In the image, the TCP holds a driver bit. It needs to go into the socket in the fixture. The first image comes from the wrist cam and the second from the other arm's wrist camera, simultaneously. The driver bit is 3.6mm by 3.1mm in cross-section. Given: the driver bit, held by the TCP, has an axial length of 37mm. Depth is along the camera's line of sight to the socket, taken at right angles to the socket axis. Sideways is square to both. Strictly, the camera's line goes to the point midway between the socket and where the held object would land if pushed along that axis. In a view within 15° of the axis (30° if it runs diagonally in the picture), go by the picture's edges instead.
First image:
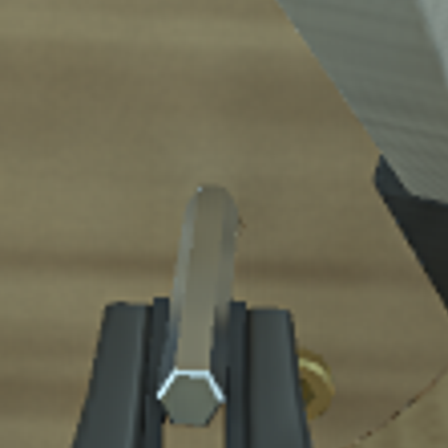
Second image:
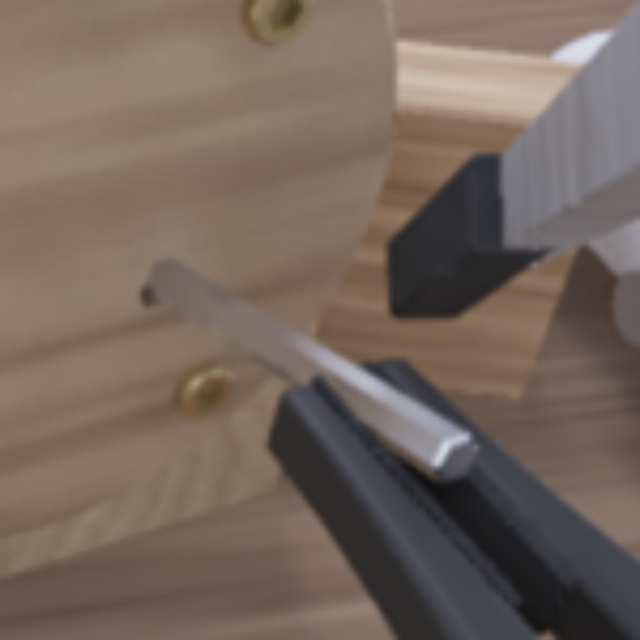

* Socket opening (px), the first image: (213, 225)
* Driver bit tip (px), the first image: (211, 207)
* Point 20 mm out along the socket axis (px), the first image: (208, 393)
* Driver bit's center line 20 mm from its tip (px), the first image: (201, 298)
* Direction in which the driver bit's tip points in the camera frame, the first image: [0.01, -0.32, 0.95]
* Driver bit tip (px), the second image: (162, 276)
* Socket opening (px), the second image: (159, 289)
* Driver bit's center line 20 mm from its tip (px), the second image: (303, 364)
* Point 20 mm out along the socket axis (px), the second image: (294, 431)
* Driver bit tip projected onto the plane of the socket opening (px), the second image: (159, 273)
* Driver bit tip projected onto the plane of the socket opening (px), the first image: (211, 203)

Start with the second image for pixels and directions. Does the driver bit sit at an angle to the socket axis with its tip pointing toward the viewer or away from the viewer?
Away

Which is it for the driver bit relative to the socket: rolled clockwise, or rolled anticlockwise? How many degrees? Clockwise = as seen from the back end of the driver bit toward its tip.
0.0°

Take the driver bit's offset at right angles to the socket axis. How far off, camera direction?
1.4 mm too close to the camera.

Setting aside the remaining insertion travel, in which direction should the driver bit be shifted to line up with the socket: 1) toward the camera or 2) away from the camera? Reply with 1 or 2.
2

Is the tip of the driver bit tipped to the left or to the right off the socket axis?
Left

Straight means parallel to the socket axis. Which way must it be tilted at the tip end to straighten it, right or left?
right
